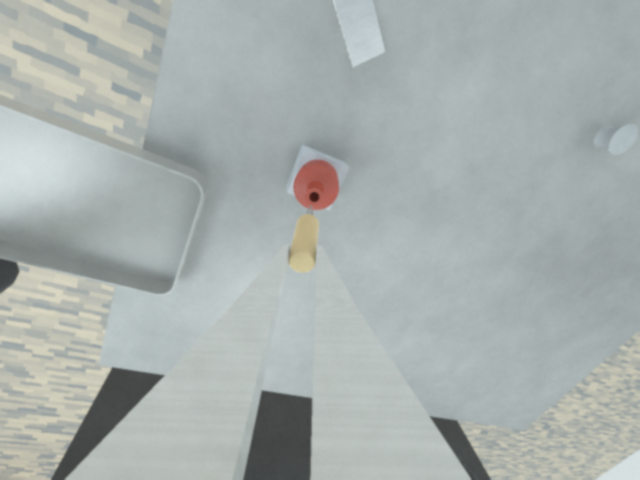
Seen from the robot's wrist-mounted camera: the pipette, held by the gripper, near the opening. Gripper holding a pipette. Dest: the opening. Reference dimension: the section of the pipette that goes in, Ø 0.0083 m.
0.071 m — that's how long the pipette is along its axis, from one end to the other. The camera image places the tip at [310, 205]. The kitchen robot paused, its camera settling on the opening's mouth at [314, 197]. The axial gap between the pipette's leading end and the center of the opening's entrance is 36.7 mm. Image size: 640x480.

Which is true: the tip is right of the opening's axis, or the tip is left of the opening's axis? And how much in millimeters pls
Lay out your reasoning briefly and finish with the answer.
Tip at [310, 205], opening at [314, 197]
Gap along the axis ≈ 36.7 mm
Pushed straight in, it lands at [313, 193]
Its miss has a component of 0.4 px left
Scale that way ≈ 1.24 px/mm
Offset = 0.4 / 1.24 = 0.3 mm
Final answer: Left, 0.3 mm
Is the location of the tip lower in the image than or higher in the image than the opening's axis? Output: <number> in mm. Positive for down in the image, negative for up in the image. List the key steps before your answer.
Tip at [310, 205], opening at [314, 197]
Gap along the axis ≈ 36.7 mm
Pushed straight in, it lands at [313, 193]
Its miss has a component of 3.9 px up in the image
Scale that way ≈ 1.22 px/mm
Offset = 3.9 / 1.22 = 3.2 mm
Final answer: -3.2
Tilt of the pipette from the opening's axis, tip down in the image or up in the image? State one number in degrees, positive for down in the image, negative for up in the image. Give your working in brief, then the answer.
Tip at [310, 205]
50 mm back along its center line: [305, 240]
If it were straight, that would be at [305, 232]
The difference has a component of 8.9 px down in the image
At about 1.73 px/mm, that's 8.9 / 1.73 = 5.1 mm
Its tail end leans asin(5.1 / 50) = 6° that way, so its tip points up in the image
Final answer: -6
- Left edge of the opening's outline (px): [308, 197]
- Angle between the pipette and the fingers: 6°
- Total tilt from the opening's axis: 6°
